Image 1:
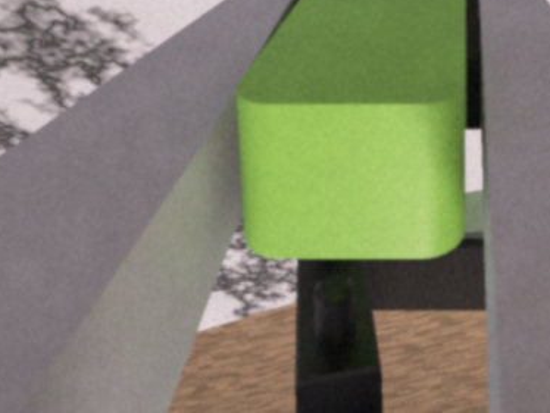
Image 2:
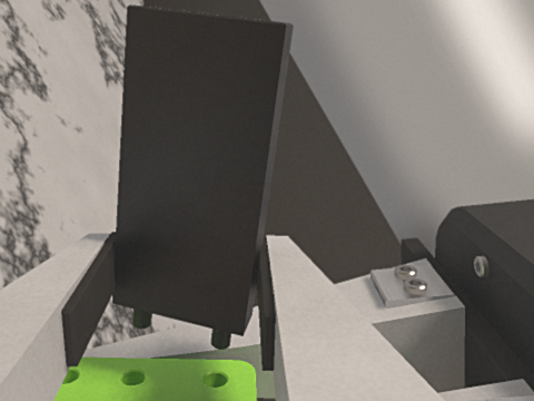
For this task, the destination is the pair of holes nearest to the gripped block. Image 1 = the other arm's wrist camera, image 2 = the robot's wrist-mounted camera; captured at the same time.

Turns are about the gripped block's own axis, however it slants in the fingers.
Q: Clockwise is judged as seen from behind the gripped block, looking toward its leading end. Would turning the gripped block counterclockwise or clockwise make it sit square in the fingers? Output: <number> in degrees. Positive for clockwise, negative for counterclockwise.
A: -13.4
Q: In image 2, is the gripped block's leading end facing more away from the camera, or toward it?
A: away
